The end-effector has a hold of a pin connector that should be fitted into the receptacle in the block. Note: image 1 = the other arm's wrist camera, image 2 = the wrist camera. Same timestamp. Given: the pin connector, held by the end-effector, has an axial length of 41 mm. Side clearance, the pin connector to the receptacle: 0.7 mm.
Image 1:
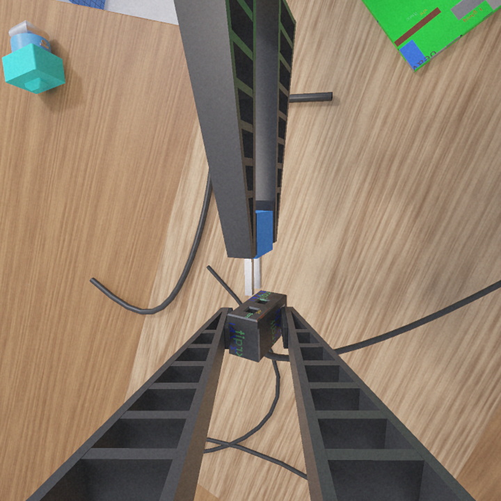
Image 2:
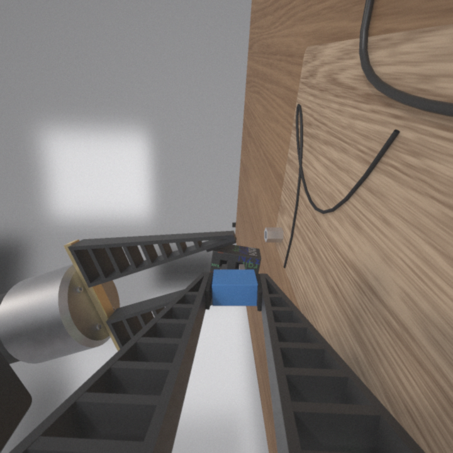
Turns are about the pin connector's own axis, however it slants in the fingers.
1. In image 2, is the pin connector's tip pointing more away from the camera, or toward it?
away
